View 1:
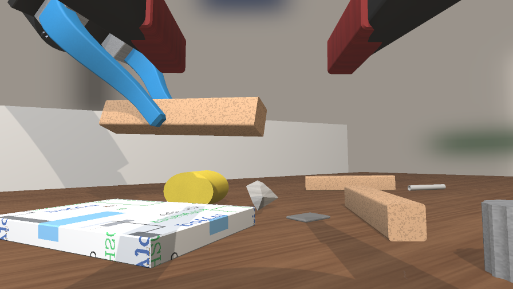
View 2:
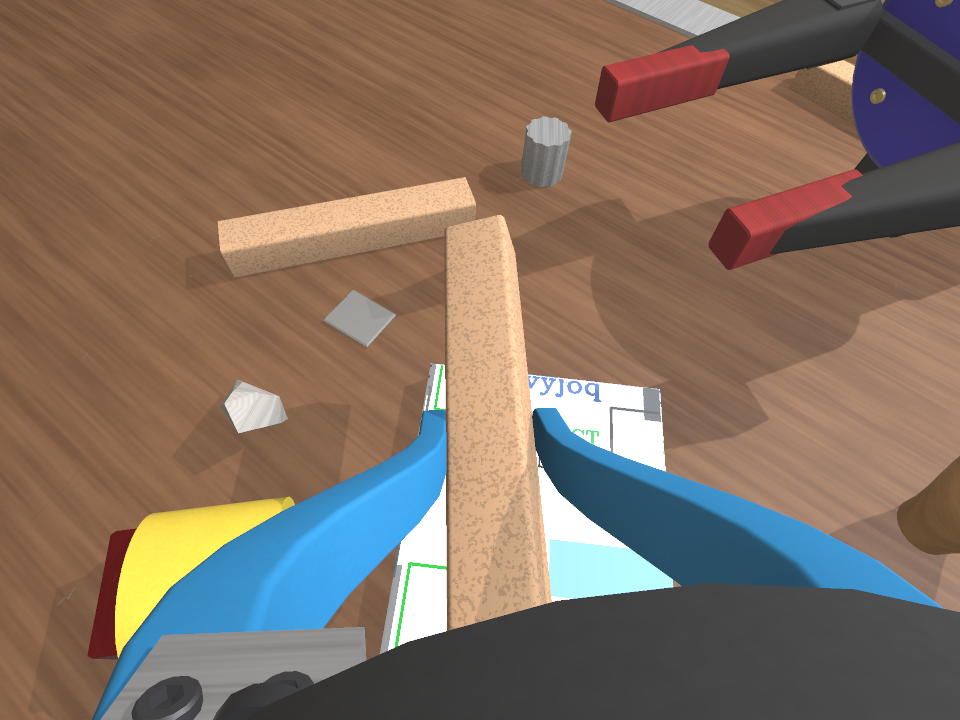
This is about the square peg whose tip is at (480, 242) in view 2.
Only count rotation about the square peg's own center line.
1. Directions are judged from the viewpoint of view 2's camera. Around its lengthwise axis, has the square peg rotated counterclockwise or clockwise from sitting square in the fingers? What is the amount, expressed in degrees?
17 degrees counterclockwise

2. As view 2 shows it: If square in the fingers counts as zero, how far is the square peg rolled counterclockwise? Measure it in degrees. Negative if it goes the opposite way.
17
